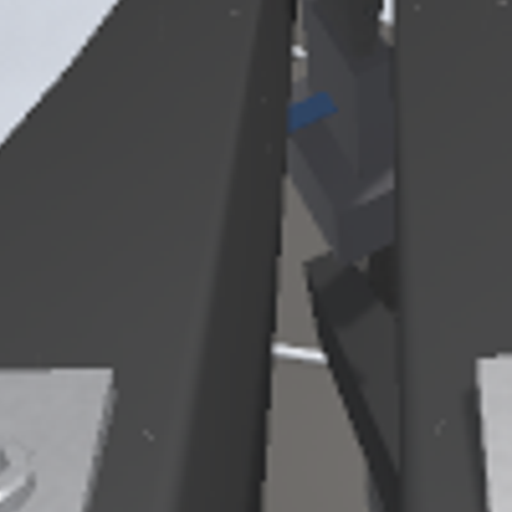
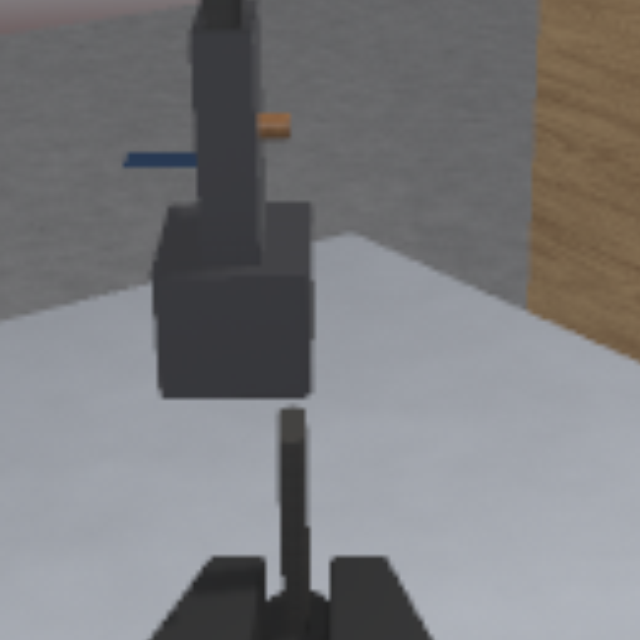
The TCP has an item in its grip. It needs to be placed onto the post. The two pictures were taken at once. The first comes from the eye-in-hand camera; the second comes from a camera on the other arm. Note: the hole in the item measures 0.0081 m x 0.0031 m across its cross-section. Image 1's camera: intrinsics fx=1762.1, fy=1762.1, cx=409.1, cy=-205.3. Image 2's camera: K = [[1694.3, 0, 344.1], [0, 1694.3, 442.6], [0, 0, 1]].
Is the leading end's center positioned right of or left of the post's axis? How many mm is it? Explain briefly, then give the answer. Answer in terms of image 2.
Leading end at (240, 356), post at (291, 424)
Gap along the axis ≈ 8.3 mm
Pushed straight on, it lands at (244, 434)
Its miss has a component of 48.1 px left
Scale that way ≈ 10.32 px/mm
Offset = 48.1 / 10.32 = 4.7 mm
So: left, 4.7 mm
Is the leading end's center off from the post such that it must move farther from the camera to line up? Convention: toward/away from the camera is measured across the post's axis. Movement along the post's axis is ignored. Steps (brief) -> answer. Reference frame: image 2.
Image 2: leading end at (240, 356), post at (291, 424)
Image 1: leading end at (357, 184), post at (384, 193)
Let g be the gap along the axis, d the offset away from image 2's camera, and s the offset to the right in image 2
s ≈ -4.7 mm
In image 2 it looks 6.6 mm out along the axis: 0.89 g + 0.46 d + 0.01 s = 6.6
In image 1 it looks -3.2 mm across the axis (right is positive): -0.49 d + 0.87 s = -3.2
Solving: g = 8.4 mm, d = -1.8 mm
So: yes
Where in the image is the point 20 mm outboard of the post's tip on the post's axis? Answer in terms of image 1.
(380, 101)
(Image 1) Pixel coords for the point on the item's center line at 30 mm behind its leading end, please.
(348, 34)
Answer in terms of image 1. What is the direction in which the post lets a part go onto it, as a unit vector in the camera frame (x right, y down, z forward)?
[0.01, 0.70, 0.71]
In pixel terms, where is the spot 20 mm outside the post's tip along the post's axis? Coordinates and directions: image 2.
(286, 231)
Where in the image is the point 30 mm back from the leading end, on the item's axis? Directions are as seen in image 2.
(226, 39)
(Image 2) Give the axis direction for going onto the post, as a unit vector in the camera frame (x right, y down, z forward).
[0.01, 0.88, 0.47]
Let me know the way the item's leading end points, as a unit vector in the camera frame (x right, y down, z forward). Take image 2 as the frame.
[0.01, 0.88, 0.47]
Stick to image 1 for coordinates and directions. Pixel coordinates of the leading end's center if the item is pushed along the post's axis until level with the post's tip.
(359, 220)
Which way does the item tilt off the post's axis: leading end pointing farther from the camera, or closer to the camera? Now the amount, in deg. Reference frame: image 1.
0 degrees
